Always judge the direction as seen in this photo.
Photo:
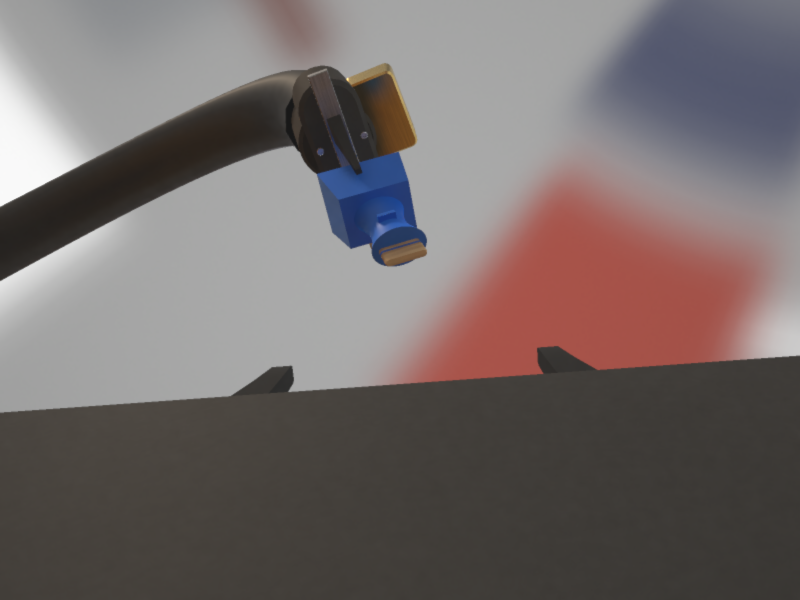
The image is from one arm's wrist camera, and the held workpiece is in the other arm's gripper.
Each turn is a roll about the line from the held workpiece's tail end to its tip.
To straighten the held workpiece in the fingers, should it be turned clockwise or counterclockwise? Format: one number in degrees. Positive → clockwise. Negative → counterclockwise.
-6
